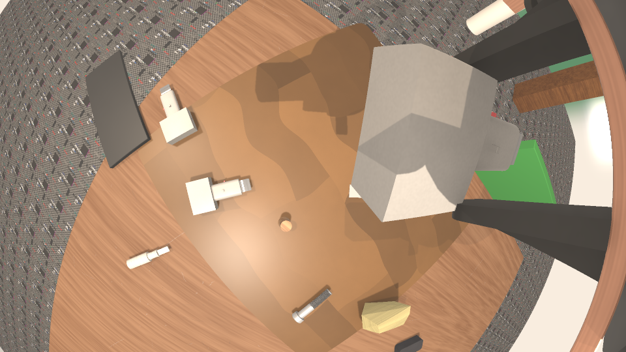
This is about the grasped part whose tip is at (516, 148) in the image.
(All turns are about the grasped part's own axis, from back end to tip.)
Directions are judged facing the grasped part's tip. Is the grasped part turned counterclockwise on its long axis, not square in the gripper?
Yes
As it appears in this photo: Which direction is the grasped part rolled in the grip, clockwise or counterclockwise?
Clockwise
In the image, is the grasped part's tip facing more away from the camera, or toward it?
Away
